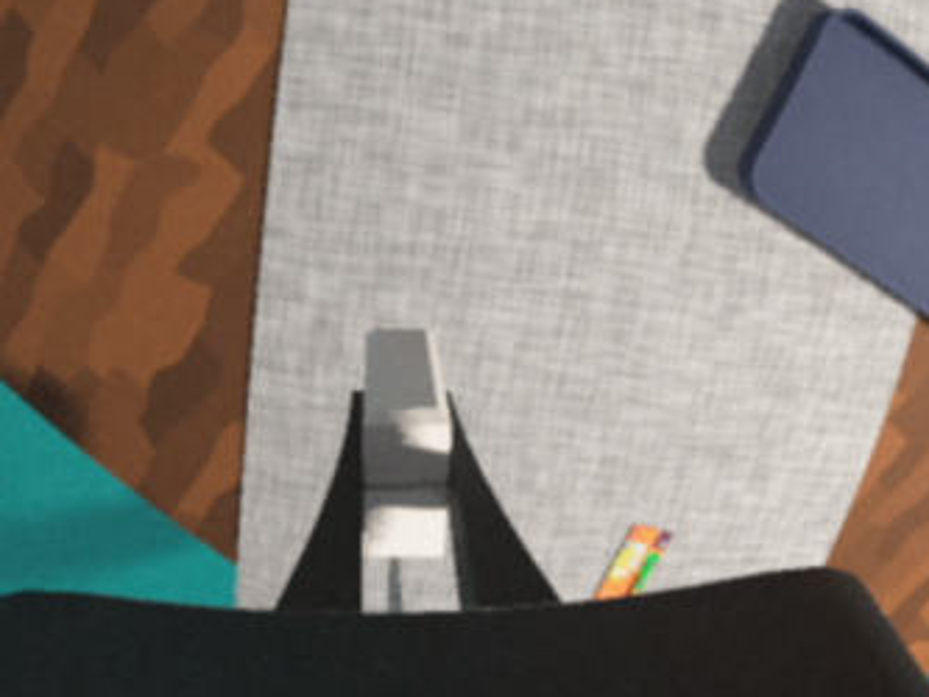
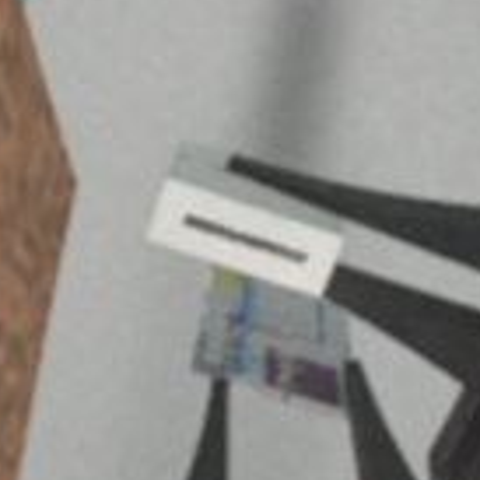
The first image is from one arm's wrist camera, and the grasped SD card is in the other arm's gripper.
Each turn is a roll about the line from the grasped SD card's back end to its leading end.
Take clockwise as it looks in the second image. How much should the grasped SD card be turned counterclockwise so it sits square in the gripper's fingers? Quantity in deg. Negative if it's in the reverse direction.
21.5
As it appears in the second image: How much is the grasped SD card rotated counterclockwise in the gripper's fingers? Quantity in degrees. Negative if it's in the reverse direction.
-21.5
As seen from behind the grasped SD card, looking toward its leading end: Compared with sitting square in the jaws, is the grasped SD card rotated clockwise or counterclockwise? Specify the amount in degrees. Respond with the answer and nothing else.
clockwise, 21.5 deg
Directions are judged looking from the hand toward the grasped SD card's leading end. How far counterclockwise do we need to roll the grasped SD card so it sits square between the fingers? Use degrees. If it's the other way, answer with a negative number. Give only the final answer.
21.5
